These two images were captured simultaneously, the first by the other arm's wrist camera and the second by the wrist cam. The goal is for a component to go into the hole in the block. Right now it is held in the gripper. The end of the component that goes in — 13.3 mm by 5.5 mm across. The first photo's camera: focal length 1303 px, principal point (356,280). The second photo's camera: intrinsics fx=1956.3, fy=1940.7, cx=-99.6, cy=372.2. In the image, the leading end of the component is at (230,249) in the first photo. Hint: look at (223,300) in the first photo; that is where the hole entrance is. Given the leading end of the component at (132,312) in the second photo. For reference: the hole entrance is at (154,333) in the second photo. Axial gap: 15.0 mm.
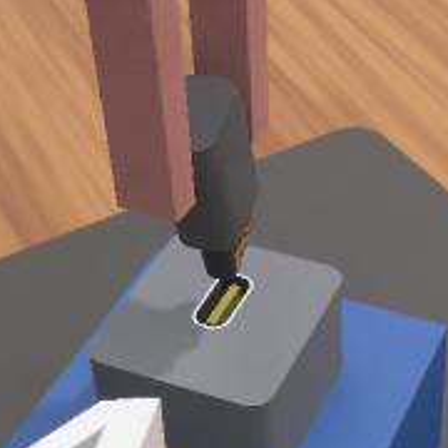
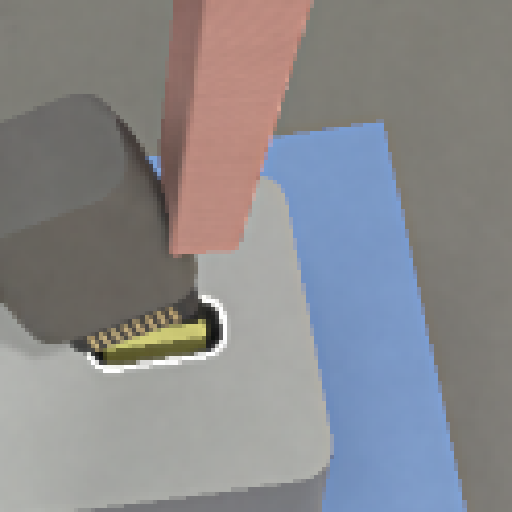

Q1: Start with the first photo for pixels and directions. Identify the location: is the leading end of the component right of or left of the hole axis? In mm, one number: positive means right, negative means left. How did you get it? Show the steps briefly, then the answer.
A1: Bottom at (230,249), hole at (223,300)
Gap along the axis ≈ 15.0 mm
Pushed straight in, it lands at (235,313)
Its miss has a component of 11.3 px right
Scale that way ≈ 5.61 px/mm
Offset = 11.3 / 5.61 = 2.0 mm
=> 2.0
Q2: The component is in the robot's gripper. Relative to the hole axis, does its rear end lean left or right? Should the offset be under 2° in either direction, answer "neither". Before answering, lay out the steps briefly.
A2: Bottom at (230,249)
30 mm back along its center line: (198,127)
If it were straight, that would be at (218,101)
The difference has a component of 22.0 px left
At about 6.54 px/mm, that's 22.0 / 6.54 = 3.4 mm
Its rear end leans asin(3.4 / 30) = 7° that way, so its bottom points right
=> Left
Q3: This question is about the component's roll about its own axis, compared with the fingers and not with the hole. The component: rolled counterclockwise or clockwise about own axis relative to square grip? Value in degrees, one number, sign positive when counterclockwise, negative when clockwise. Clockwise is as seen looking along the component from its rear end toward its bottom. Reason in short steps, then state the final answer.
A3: Across its bottom, its midline runs from (214,247) to (245,251)
Square in the fingers, that would run from (215,245) to (244,253)
So it's rolled about 10° counterclockwise
=> 10
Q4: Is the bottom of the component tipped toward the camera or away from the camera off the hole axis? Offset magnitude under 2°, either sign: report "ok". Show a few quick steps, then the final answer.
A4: Bottom at (230,249)
30 mm back along its center line: (198,127)
If it were straight, that would be at (218,101)
The difference has a component of 20.8 px toward the camera
At about 3.69 px/mm, that's 20.8 / 3.69 = 5.6 mm
Its rear end leans asin(5.6 / 30) = 11° that way, so its bottom points away from the camera
=> Away
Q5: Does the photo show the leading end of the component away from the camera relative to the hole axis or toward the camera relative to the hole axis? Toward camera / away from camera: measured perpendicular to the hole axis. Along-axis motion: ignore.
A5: Toward
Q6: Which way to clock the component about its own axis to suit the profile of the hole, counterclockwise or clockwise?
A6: Clockwise
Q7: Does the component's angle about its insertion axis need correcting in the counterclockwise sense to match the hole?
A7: No.
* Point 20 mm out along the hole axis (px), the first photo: (215,213)
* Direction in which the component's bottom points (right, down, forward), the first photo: [0.09, 0.60, 0.80]
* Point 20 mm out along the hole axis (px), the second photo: (149,254)
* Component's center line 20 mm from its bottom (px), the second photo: (74,232)
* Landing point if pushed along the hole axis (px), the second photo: (136,368)
